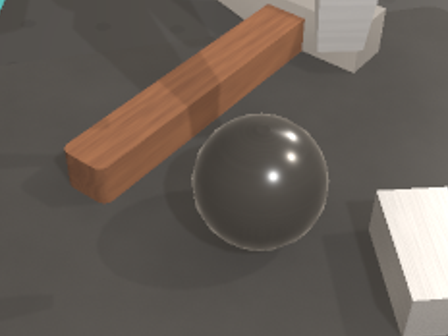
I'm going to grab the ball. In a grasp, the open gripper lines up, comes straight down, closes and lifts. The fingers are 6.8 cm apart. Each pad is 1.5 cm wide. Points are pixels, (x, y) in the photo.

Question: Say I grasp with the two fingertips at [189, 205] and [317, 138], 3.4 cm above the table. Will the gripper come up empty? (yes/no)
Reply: no
